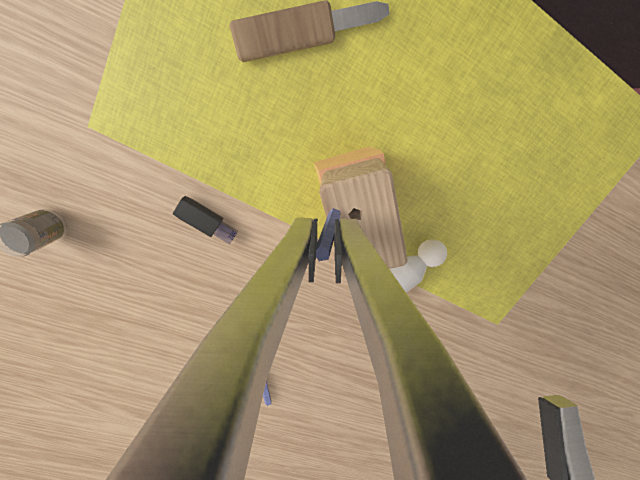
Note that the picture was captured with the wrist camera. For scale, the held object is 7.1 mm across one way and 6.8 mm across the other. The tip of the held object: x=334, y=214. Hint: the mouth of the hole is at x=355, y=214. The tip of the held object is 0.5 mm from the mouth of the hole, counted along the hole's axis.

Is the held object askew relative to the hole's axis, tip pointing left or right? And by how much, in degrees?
right, 6.1 degrees

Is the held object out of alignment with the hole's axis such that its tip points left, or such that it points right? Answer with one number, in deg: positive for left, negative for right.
-6.1

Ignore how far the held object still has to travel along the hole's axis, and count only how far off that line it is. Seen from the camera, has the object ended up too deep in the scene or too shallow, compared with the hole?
Too shallow

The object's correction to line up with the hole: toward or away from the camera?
Away

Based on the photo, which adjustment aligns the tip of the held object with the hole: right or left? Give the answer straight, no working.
right

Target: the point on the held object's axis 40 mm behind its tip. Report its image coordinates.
x=324, y=245

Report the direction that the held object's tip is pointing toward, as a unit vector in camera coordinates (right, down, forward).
[0.16, -0.43, 0.89]

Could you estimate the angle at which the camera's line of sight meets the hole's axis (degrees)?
19.2 degrees

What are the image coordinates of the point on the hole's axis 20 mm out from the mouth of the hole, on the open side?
x=357, y=227

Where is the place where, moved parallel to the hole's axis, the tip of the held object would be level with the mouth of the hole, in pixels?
x=334, y=213
